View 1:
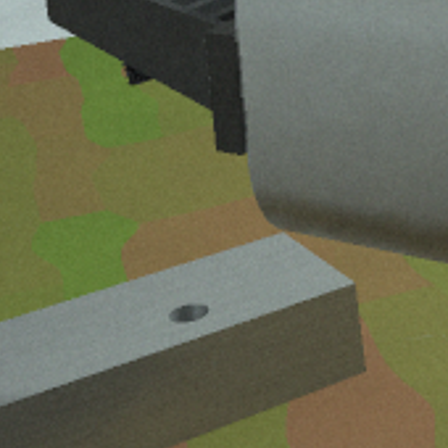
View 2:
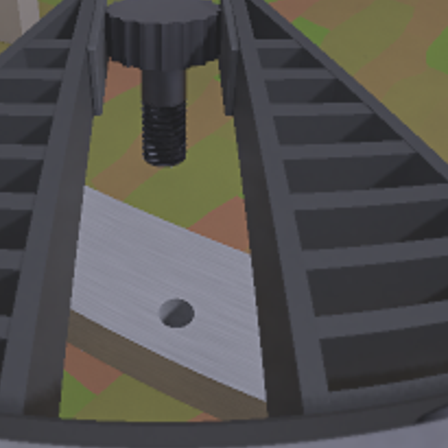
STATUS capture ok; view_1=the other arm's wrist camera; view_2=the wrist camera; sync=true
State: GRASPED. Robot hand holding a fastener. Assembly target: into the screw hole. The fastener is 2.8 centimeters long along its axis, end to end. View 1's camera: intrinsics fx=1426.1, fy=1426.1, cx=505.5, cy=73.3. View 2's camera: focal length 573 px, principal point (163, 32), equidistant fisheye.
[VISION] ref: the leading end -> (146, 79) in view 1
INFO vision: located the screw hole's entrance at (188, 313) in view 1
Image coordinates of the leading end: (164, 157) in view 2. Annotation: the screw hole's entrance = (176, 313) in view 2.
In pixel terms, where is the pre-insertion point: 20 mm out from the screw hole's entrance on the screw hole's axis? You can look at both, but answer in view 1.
(175, 231)

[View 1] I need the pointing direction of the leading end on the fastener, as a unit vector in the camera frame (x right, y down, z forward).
[0.29, 0.94, 0.19]

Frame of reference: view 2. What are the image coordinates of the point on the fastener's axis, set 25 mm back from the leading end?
(163, 22)

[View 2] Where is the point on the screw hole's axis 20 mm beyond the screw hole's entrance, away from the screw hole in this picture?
(177, 267)

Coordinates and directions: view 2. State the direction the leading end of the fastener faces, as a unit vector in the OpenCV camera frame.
[0.01, 0.96, 0.29]

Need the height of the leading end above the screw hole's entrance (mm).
56.1 mm

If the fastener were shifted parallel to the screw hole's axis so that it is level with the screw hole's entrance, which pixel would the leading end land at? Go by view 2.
(164, 319)

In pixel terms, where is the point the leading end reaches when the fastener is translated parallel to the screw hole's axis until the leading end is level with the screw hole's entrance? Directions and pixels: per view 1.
(186, 320)

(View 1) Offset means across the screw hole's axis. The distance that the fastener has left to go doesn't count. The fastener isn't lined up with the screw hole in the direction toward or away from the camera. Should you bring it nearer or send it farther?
Farther

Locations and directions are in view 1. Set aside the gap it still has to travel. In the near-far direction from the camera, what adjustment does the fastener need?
Move it farther from the camera.

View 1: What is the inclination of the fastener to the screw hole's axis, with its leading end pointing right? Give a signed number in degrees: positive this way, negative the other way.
10

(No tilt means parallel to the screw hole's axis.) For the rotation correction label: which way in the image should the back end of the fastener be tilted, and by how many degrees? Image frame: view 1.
Right, 10°

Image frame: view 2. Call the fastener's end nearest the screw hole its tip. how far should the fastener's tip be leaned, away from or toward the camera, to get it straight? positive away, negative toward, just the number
+14°

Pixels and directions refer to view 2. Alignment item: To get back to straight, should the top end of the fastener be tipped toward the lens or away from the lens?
The top end should be tipped 14° toward the lens.
